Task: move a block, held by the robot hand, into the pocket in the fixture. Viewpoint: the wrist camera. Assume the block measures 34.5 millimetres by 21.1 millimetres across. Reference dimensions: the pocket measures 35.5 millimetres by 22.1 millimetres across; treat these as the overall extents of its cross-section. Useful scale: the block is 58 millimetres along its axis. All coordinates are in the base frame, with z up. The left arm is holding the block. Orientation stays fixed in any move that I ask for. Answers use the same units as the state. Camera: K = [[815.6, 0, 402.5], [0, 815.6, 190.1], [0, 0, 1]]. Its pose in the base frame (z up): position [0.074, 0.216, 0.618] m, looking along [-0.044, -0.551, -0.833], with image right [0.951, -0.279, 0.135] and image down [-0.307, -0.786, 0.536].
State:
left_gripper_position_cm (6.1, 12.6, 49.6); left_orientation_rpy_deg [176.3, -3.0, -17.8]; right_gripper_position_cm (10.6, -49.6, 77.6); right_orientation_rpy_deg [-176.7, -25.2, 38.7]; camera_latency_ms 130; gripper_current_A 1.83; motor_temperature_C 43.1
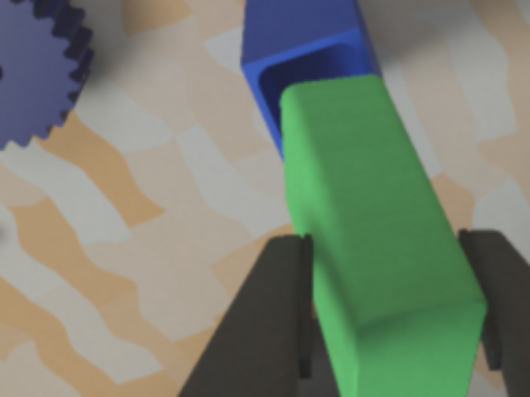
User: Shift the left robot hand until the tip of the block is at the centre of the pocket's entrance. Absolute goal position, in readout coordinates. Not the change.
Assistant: (6.1, 12.6, 48.8)
